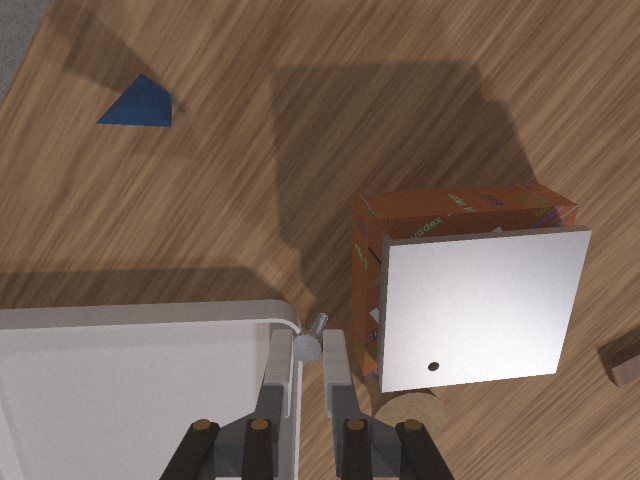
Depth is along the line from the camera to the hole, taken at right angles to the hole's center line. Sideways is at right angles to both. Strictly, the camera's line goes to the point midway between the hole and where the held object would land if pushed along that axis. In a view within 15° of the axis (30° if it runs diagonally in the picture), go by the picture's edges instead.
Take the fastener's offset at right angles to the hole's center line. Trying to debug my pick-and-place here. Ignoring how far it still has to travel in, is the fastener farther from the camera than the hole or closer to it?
Closer

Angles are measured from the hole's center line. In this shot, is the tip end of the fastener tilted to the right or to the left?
It's tilted to the right.

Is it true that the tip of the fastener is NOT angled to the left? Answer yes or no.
yes

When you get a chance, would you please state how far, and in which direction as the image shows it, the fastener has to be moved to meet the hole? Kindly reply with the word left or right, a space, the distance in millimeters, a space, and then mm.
right 39.7 mm

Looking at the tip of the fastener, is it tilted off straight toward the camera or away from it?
Away

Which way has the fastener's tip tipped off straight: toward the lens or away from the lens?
Away from the lens, by 20°.

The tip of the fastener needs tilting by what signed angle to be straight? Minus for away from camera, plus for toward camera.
+20°
